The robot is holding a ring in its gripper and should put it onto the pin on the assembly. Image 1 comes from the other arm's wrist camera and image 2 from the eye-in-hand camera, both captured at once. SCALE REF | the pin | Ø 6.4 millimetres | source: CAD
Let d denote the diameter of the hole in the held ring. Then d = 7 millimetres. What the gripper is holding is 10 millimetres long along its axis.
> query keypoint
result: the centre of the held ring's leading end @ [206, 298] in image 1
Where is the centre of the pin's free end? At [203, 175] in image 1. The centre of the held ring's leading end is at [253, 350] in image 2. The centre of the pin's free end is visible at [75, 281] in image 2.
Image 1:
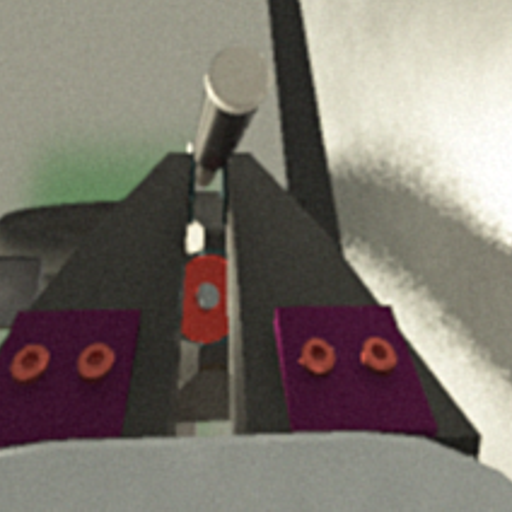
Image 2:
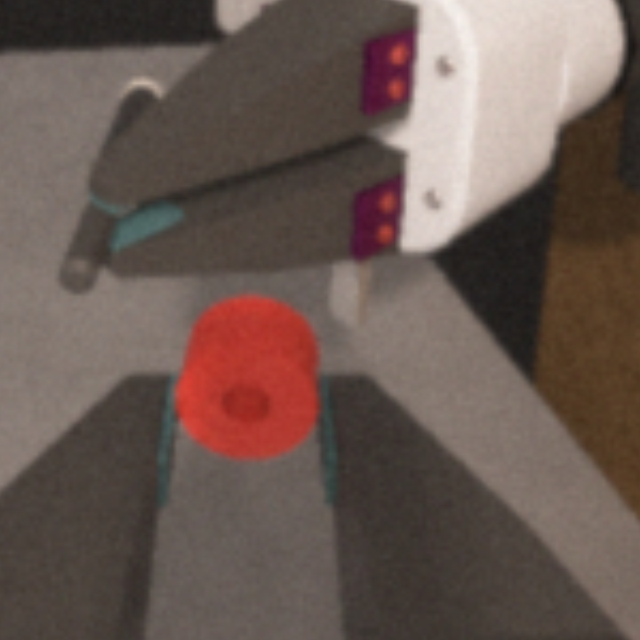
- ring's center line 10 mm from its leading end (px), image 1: [208, 294]
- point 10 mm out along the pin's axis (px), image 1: [201, 181]
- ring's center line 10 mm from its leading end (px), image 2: [246, 401]
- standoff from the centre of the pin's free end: 13.8 mm
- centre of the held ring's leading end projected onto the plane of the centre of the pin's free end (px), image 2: [254, 298]
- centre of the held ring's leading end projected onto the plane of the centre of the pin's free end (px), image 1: [210, 298]
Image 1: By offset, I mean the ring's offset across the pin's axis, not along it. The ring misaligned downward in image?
Yes
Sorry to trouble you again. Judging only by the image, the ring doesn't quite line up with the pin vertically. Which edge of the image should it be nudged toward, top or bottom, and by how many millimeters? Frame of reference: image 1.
Top, 29.3 mm
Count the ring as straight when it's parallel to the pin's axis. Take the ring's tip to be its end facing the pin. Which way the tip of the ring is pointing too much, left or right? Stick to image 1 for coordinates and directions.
It points too much to the left.
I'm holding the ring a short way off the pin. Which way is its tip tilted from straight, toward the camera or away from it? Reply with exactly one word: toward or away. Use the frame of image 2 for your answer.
toward
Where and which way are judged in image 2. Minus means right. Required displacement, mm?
29.4 mm
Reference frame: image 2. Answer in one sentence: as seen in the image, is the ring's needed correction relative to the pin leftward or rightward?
Its needed correction is leftward.
